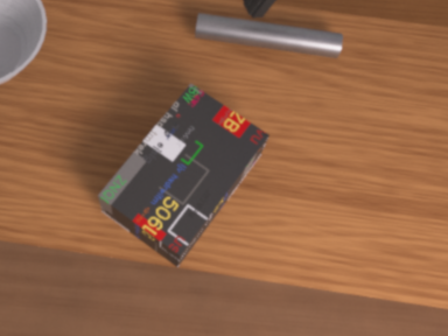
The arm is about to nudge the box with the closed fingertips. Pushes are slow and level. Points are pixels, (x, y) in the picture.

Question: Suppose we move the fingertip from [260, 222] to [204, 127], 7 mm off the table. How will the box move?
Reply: It slides, and turns counterclockwise by about 40° (seen from above).
